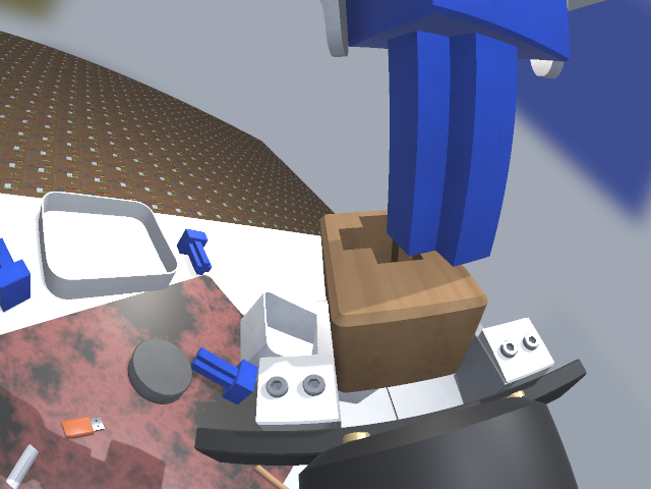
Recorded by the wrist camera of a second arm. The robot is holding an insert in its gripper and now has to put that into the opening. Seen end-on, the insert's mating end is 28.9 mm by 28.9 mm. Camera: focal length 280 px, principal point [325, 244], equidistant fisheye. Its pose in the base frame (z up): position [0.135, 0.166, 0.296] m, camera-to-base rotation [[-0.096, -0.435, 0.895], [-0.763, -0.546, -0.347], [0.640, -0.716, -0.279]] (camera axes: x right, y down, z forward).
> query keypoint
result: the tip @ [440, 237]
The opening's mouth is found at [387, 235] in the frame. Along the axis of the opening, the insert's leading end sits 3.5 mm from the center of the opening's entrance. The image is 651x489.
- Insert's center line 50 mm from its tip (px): [453, 52]
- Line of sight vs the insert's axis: 62°
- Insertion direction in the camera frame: [0.05, 0.86, 0.51]
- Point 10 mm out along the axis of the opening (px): [389, 205]
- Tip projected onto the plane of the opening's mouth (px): [438, 248]

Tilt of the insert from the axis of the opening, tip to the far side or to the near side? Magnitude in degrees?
0°

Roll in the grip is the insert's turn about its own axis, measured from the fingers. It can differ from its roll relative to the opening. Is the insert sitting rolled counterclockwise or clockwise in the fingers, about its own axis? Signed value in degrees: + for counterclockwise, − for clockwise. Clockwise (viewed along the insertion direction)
26

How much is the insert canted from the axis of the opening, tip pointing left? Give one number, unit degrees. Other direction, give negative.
0

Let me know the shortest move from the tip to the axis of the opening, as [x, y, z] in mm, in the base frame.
[10.3, 9.8, -8.2]

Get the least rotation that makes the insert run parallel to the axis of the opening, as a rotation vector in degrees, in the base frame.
[0, 0, 0]

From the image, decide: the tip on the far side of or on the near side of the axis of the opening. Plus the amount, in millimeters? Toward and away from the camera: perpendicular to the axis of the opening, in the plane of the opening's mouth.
Near side, 4.1 mm

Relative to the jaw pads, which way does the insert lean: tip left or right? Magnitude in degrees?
0°

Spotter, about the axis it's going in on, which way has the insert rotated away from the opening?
Counterclockwise

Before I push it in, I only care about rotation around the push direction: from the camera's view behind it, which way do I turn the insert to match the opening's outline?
Clockwise
